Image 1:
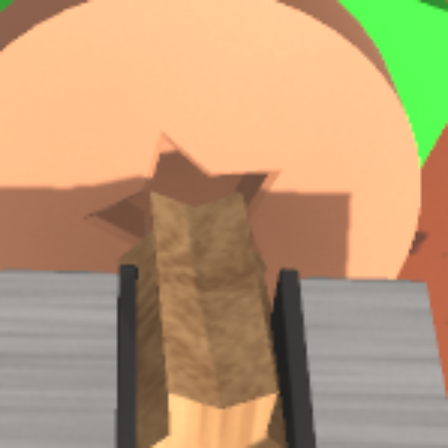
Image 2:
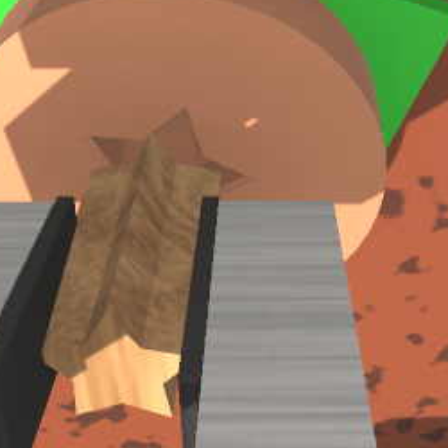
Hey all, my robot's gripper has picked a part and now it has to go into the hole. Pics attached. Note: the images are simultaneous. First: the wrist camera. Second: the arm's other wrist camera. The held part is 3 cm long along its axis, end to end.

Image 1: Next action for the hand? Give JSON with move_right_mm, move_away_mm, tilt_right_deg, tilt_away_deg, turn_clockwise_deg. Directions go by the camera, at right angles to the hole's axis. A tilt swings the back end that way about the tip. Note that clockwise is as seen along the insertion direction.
{"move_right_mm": -0.1, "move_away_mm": -0.9, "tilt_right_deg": -1, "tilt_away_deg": -5, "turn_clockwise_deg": 18}
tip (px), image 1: [192, 240]
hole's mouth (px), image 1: [188, 221]
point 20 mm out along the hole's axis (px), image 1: [200, 330]
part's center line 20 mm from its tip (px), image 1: [207, 366]
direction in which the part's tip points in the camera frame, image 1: [-0.03, -0.63, 0.78]
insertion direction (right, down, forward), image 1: [-0.01, -0.56, 0.83]
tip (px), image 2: [158, 187]
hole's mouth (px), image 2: [163, 179]
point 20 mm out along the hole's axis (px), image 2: [145, 296]
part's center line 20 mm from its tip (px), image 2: [133, 298]
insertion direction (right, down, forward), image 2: [0.00, -0.71, 0.70]
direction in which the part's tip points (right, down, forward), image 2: [0.02, -0.65, 0.76]
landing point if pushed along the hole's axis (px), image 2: [160, 174]
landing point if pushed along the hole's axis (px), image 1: [190, 227]
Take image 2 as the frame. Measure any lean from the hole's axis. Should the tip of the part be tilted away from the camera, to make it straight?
No
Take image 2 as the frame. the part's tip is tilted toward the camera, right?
no
